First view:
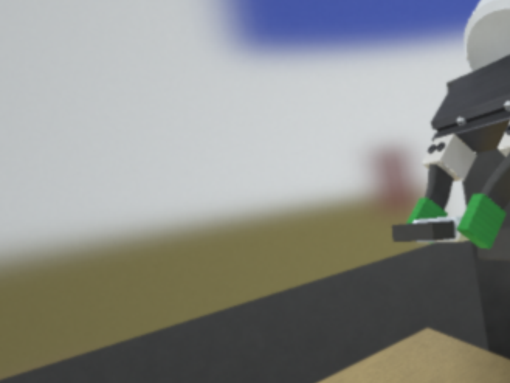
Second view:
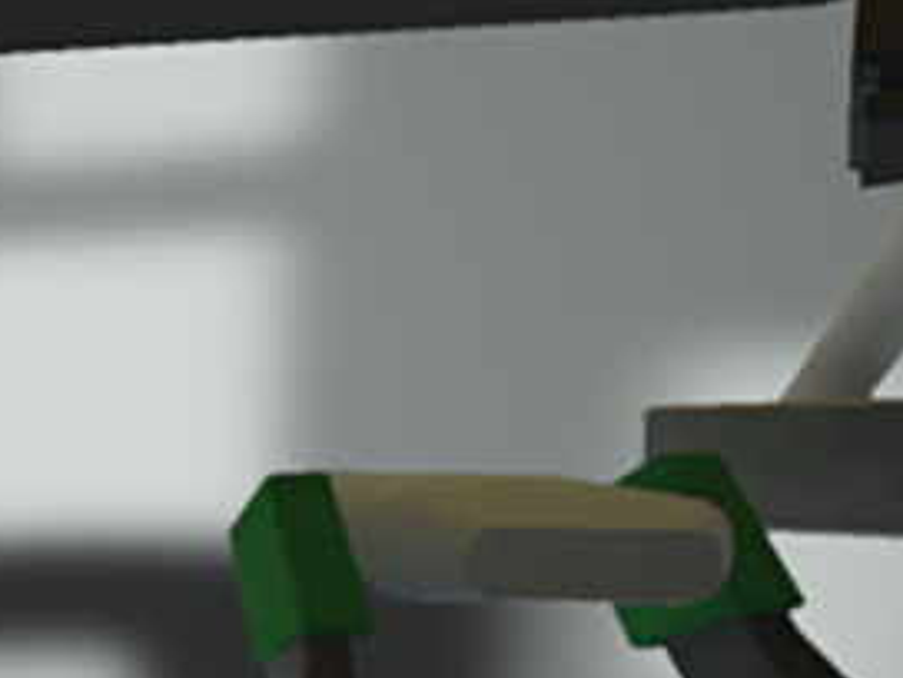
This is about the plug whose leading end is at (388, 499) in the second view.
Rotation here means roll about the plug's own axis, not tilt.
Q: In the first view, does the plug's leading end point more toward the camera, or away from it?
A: Toward
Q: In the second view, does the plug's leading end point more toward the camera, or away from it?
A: Away
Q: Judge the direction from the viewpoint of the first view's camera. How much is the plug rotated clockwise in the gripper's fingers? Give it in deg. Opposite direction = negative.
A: -3.2
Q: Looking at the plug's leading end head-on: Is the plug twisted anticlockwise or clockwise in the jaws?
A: Anticlockwise
